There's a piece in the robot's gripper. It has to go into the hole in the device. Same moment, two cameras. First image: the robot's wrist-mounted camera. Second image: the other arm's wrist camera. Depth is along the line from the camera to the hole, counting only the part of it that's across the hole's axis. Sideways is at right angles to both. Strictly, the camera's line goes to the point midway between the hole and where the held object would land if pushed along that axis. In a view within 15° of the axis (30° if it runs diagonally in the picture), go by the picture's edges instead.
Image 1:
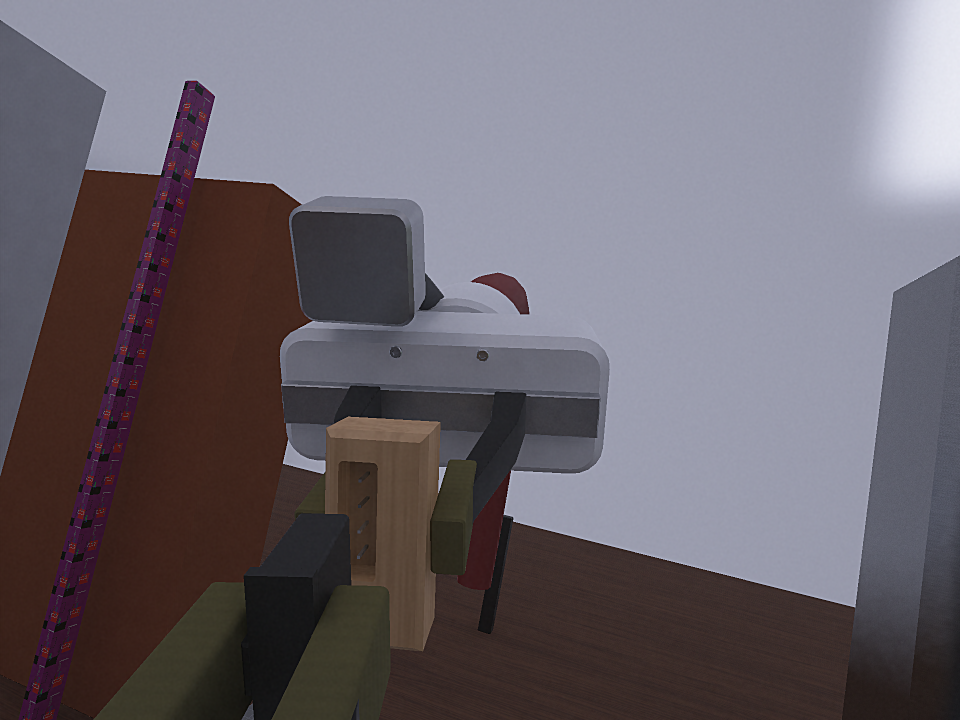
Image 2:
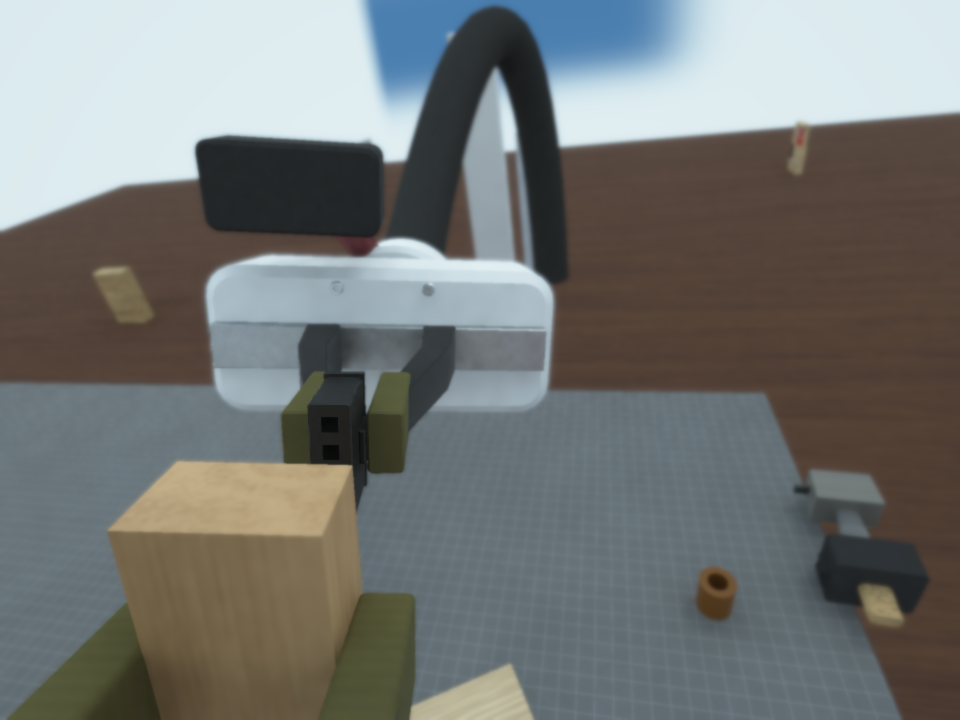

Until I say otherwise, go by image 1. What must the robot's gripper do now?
Tilt the piece's back end 4.7 degrees to the left and 6.0 degrees toward the top of the picture, pivoting on its leading end. Move the piece 5 mm to the left. Then push it straight in.
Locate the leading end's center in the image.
(327, 586)
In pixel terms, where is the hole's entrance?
(356, 521)
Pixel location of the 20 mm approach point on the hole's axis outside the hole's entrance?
(321, 561)
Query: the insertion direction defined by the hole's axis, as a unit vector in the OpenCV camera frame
[0.10, -0.08, 0.99]
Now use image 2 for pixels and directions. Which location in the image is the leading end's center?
(331, 466)
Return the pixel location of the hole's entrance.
(310, 574)
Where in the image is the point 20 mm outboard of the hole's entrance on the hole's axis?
(343, 495)
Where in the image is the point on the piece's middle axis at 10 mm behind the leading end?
(340, 445)
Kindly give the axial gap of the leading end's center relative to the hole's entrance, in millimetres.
29
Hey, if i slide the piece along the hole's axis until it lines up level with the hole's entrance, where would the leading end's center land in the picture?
(278, 571)
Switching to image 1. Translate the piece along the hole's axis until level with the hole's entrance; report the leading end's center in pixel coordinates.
(377, 521)
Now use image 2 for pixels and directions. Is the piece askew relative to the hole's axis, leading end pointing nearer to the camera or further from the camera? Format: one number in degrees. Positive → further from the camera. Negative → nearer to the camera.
-7.3
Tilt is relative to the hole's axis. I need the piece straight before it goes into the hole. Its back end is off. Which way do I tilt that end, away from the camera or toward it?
Toward the camera.
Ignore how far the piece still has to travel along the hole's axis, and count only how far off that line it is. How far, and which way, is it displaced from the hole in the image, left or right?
5 mm left
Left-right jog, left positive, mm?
-5 mm
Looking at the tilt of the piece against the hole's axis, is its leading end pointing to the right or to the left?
Right
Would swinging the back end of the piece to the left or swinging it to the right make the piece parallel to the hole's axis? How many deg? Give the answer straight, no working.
2.1 degrees right
